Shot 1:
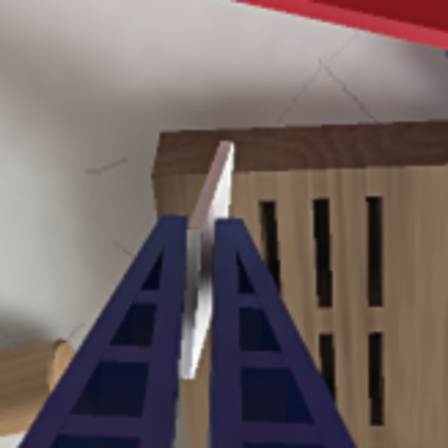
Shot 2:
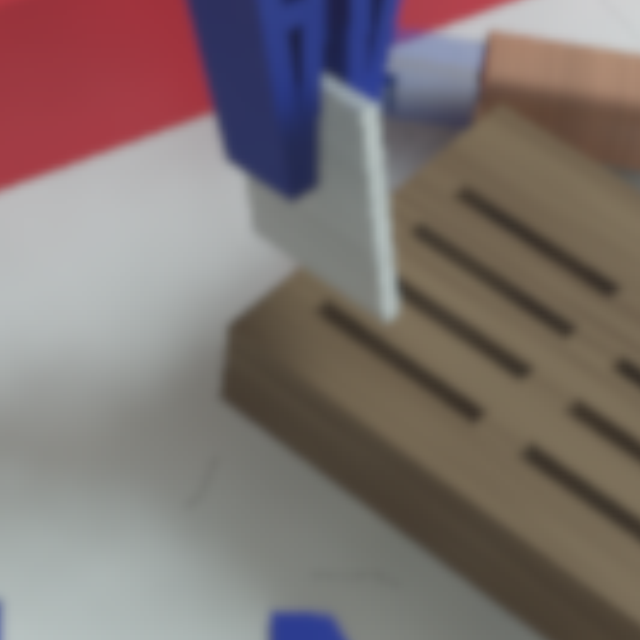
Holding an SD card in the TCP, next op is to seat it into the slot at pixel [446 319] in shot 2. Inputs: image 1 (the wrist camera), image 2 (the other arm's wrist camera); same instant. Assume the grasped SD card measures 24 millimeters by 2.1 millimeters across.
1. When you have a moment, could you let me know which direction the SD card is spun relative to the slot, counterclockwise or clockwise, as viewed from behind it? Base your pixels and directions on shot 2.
Clockwise
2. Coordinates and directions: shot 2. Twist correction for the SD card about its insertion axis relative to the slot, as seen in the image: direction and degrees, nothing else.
counterclockwise 8°
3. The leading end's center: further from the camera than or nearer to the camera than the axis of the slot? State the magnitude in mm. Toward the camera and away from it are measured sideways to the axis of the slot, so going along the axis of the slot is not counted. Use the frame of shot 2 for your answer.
Further, 0.8 mm
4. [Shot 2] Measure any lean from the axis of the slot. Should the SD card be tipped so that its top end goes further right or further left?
right
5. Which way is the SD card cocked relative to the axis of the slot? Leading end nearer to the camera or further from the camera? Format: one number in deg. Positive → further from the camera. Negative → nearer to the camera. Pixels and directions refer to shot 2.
-2
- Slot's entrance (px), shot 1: x=271, y=256
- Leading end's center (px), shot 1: x=222, y=206
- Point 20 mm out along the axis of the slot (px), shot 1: x=269, y=336
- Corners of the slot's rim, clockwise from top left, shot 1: x=258, y=200, x=275, y=199, x=282, y=308, x=267, y=309
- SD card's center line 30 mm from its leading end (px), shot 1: x=192, y=298
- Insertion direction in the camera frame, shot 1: [0.05, -0.48, 0.88]
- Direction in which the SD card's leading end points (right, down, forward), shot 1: [0.14, -0.30, 0.94]
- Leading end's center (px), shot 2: x=323, y=272
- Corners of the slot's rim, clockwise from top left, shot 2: x=360, y=271, x=375, y=259, x=534, y=368, x=520, y=381
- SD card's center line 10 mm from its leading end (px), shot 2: x=315, y=211
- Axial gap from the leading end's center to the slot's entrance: 3.3 mm
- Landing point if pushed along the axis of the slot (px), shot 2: x=320, y=290
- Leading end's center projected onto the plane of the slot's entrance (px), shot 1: x=223, y=194
